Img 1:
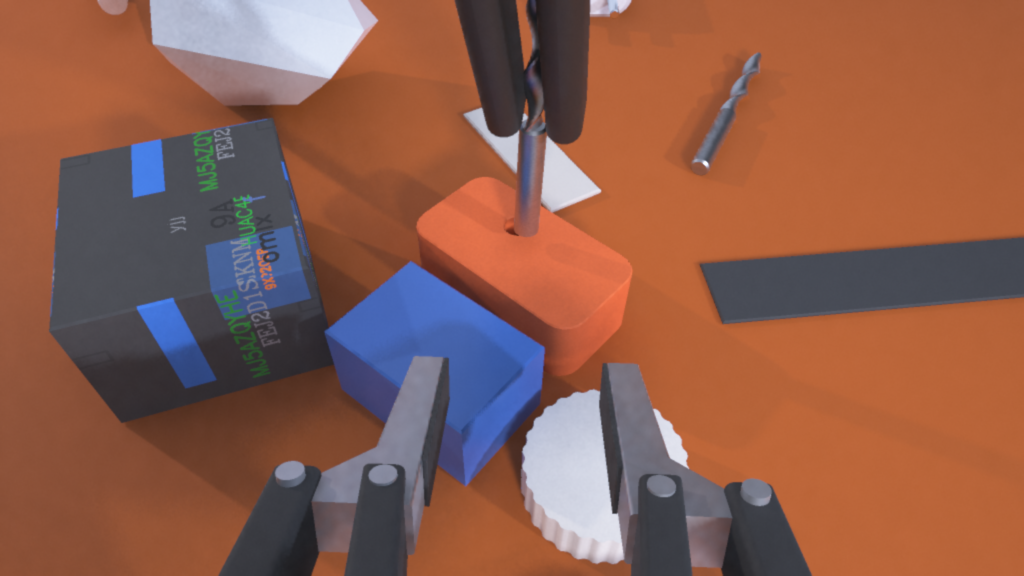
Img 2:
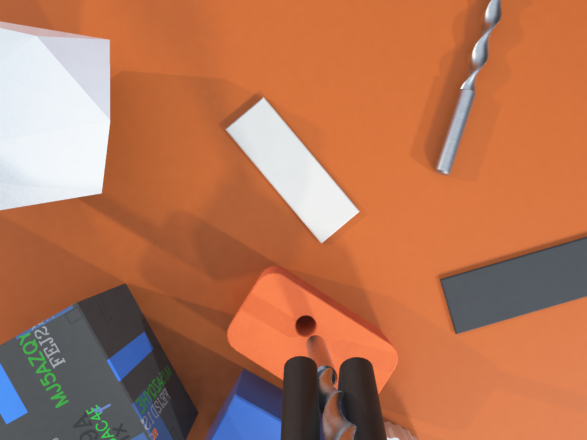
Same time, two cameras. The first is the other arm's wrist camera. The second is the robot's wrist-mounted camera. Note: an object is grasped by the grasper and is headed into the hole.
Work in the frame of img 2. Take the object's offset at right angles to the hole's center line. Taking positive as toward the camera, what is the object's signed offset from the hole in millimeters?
-6 mm
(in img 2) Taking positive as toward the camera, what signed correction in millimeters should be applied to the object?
+6 mm
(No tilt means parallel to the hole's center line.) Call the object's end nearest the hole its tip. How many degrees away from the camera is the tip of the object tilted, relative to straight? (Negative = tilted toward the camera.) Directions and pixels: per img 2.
2°
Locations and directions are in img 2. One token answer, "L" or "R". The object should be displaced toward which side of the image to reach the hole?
L
